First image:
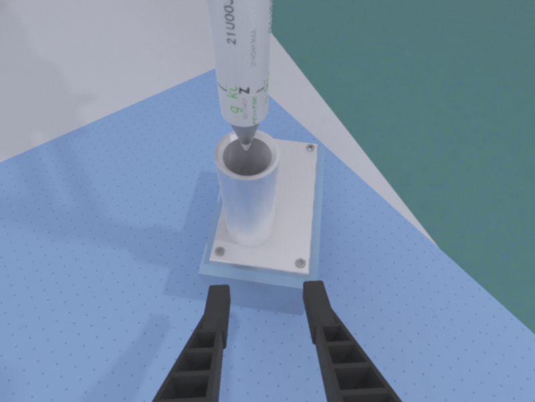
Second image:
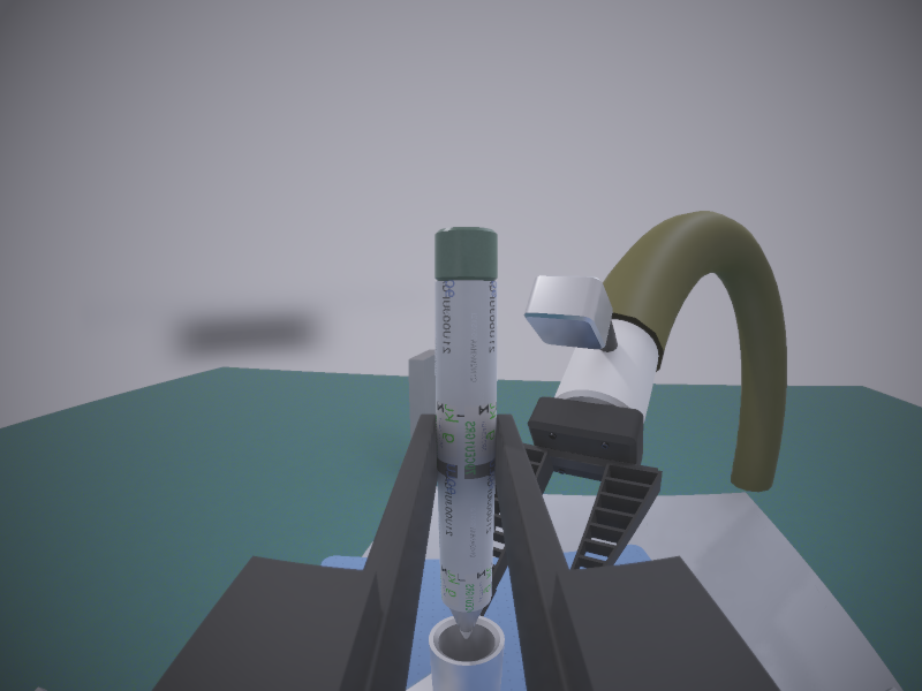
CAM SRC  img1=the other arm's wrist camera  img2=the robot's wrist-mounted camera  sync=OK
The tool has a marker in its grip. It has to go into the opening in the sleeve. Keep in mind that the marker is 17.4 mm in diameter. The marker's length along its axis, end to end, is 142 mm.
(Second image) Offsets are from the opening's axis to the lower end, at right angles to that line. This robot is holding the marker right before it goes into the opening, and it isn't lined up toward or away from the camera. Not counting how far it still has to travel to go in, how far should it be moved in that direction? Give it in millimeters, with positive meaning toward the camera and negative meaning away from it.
-1 mm
